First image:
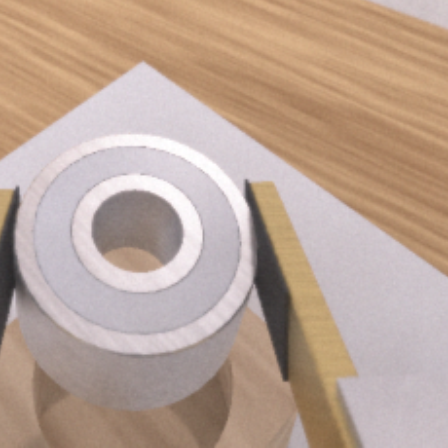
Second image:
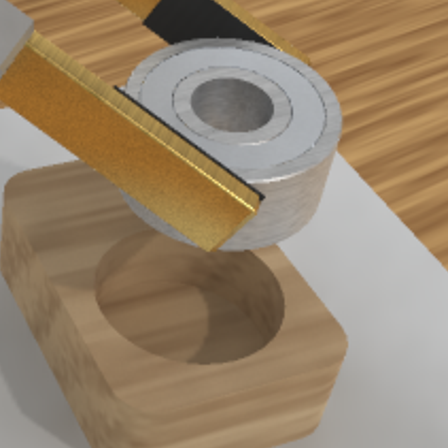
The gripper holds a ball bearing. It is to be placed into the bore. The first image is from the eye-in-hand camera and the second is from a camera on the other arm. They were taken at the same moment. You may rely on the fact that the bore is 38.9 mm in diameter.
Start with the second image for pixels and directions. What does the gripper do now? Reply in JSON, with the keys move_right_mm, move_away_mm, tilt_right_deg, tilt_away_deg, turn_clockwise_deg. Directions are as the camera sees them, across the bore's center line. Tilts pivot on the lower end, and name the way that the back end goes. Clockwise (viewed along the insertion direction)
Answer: {"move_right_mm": -0.4, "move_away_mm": 0.0, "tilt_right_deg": 1, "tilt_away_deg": 5, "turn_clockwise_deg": 0}
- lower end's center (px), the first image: [129, 286]
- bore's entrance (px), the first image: [132, 373]
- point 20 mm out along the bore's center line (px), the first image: [130, 321]
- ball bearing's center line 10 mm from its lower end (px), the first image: [134, 253]
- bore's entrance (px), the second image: [188, 291]
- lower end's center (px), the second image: [217, 173]
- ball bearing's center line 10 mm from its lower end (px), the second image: [225, 133]
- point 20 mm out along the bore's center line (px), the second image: [205, 217]
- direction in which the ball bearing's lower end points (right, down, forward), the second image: [-0.01, 0.68, 0.74]
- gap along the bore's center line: 30.8 mm
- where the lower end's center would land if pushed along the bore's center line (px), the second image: [190, 291]
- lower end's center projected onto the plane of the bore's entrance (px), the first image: [132, 371]
